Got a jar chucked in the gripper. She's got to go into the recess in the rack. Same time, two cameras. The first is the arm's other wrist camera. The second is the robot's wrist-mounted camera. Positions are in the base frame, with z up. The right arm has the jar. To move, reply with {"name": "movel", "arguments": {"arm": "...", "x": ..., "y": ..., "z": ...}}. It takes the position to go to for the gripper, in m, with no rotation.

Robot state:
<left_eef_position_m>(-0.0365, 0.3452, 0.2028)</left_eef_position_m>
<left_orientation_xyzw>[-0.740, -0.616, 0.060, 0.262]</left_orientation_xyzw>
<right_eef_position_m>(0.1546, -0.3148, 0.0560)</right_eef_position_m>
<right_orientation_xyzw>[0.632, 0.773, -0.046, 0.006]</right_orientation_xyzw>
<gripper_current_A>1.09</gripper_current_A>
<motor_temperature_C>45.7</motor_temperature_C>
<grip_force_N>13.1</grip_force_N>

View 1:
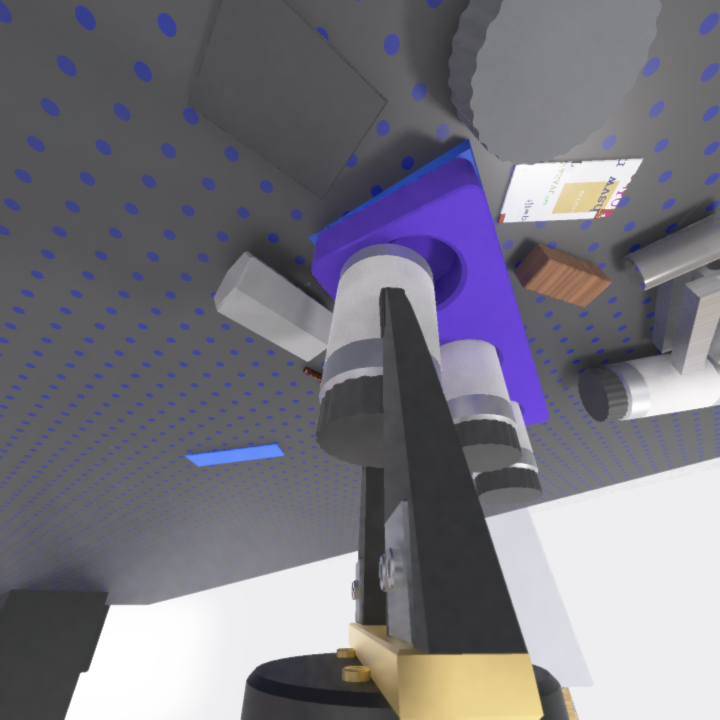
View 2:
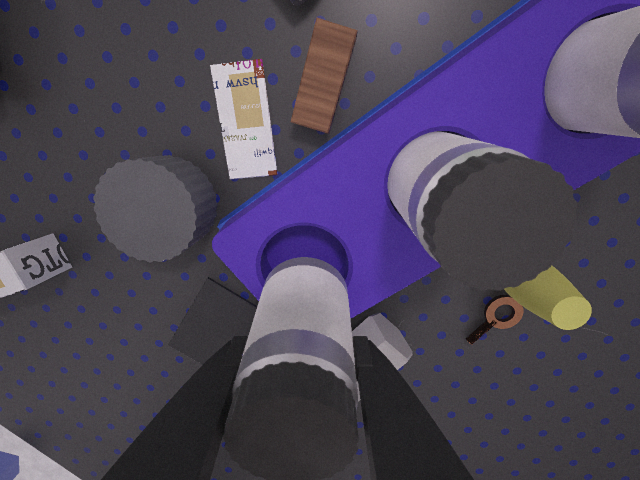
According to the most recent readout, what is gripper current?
1.09 A
